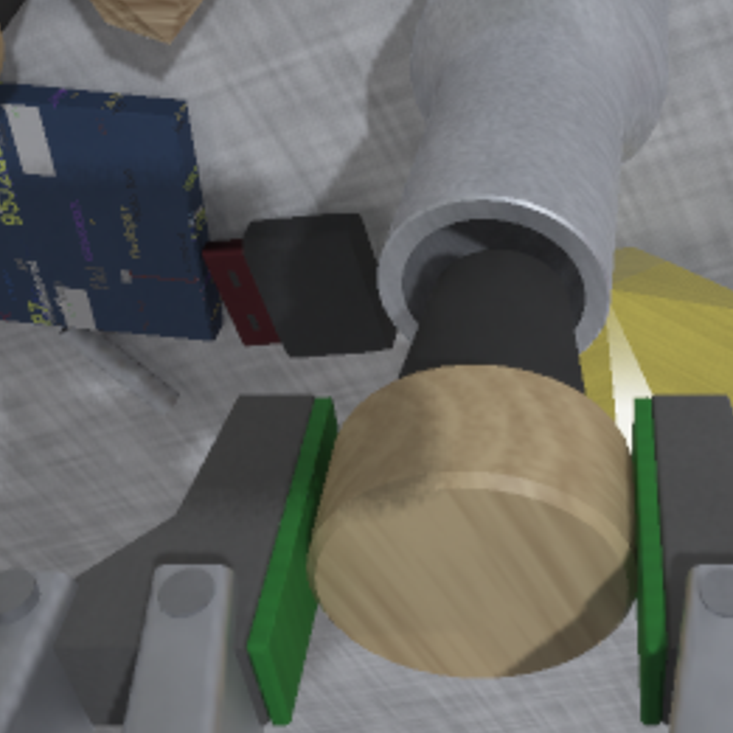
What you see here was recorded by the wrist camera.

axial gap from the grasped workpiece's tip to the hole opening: 1 mm
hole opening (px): (493, 293)
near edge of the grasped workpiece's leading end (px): (511, 250)
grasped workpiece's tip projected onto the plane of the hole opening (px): (501, 300)
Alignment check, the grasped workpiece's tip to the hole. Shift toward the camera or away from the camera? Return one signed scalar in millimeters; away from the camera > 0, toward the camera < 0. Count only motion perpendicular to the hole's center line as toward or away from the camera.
-1
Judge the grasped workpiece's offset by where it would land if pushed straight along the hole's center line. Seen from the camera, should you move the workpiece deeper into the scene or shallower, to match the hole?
Shallower
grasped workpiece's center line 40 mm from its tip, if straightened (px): (447, 571)
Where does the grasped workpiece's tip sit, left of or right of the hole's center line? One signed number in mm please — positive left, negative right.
-1
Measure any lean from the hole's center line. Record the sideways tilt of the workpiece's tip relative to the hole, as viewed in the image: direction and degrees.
Left, 4°
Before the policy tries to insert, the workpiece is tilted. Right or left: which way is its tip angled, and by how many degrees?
Left, 4 degrees
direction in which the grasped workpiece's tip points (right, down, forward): [0.00, -0.60, 0.80]
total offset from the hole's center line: 1 mm
